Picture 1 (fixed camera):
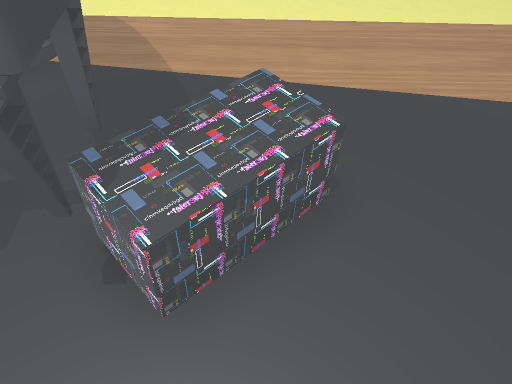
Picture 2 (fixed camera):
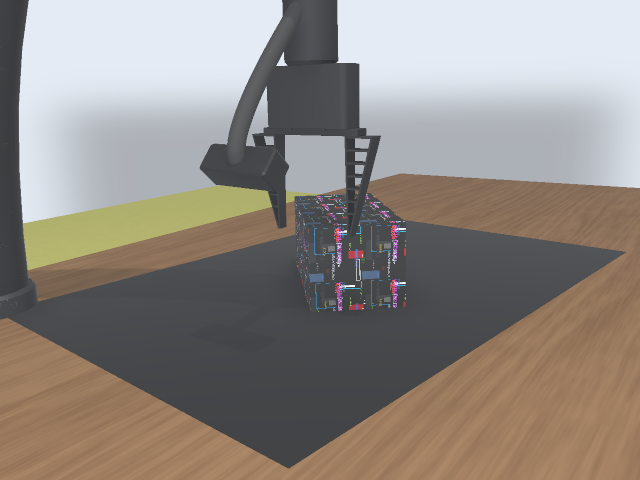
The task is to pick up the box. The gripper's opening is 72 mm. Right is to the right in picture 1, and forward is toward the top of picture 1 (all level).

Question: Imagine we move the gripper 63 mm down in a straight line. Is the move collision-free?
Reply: Yes.
